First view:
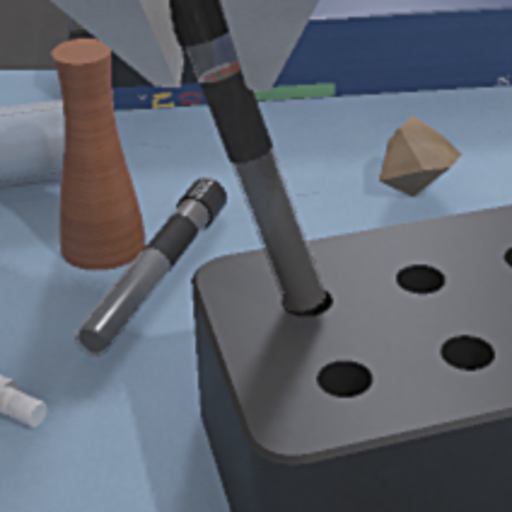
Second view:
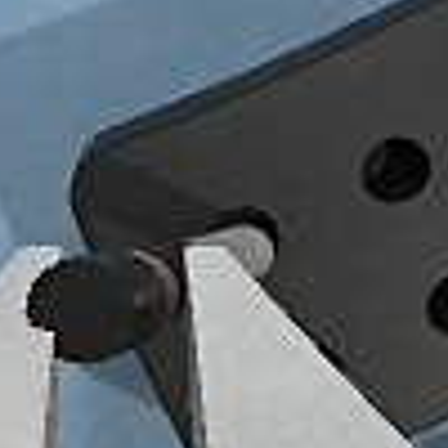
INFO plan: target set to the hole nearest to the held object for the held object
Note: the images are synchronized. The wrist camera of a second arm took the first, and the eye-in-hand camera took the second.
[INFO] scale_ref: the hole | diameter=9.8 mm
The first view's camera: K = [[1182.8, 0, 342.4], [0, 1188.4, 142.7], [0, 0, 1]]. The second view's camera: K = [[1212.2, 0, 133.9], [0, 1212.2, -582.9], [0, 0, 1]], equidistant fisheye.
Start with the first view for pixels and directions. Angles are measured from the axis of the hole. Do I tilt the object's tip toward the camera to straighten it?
No.
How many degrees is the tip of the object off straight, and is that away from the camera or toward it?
7°, toward the camera
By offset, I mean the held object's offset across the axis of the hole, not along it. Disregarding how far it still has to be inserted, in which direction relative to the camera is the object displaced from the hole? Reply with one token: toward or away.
toward
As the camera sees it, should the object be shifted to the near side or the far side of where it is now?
the far side
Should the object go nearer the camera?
No
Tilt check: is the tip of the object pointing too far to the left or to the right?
right
